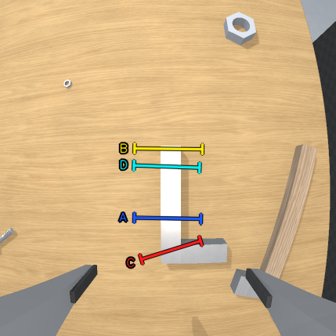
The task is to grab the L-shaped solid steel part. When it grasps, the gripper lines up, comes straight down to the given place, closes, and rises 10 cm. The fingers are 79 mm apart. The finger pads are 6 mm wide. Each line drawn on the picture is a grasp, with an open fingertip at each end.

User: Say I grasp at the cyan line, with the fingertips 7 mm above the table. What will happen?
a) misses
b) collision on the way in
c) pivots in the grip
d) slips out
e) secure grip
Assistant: c
